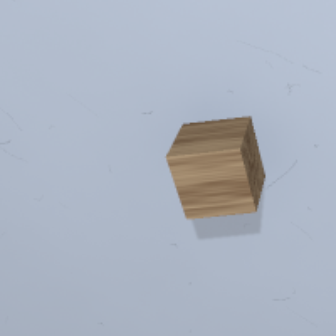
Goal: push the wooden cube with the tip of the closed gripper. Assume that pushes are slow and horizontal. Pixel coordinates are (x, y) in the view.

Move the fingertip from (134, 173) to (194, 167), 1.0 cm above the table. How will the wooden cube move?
It slides along with almost no turn.

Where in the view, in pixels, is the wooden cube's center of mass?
(219, 167)
